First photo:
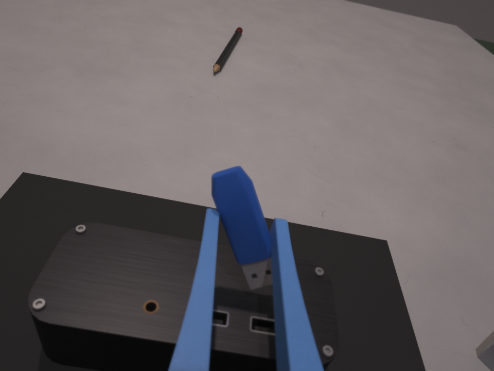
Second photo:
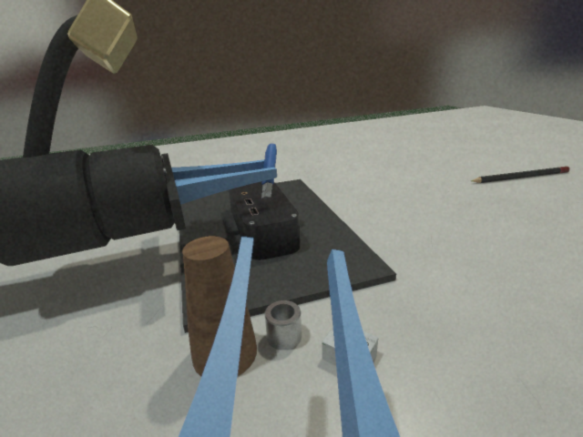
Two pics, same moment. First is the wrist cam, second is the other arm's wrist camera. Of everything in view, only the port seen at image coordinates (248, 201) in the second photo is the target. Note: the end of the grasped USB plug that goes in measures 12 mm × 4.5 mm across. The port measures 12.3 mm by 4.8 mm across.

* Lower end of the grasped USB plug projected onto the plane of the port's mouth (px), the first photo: (260, 296)
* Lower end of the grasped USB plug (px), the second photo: (266, 197)
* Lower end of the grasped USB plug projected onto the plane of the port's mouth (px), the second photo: (266, 207)
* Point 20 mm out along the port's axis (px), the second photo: (246, 180)
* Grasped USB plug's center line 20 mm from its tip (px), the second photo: (268, 174)

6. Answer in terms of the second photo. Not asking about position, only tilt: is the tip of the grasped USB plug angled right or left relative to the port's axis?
Left

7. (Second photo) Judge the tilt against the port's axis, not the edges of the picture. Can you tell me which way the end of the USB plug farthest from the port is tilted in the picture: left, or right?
Right
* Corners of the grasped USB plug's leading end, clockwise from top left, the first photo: (250, 283), (280, 275), (281, 282), (250, 290)
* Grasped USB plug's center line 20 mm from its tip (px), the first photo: (249, 237)

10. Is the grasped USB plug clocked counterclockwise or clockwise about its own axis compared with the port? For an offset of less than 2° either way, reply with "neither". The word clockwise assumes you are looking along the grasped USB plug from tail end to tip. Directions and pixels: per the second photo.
Counterclockwise
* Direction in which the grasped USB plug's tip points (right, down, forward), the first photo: [0.30, 0.89, 0.34]
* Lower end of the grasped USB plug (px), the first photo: (265, 282)
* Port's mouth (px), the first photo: (210, 316)

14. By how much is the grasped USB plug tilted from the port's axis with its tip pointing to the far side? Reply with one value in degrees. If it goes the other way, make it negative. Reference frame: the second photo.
-33.1

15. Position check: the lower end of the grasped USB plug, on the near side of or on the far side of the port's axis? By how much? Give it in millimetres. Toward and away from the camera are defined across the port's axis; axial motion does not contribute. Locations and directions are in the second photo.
15.7 mm to the near side

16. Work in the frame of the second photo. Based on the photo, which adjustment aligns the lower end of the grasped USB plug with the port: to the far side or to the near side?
Far side

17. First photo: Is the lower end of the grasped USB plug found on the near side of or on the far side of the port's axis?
Far side

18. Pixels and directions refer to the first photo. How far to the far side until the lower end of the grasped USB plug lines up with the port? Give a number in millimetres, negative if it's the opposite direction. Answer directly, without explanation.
-15.4

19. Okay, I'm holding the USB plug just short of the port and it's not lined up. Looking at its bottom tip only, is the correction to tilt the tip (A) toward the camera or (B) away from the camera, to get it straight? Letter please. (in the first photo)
B

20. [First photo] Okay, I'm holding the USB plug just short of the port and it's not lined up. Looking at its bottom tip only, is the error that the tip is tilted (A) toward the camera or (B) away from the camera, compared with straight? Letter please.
A
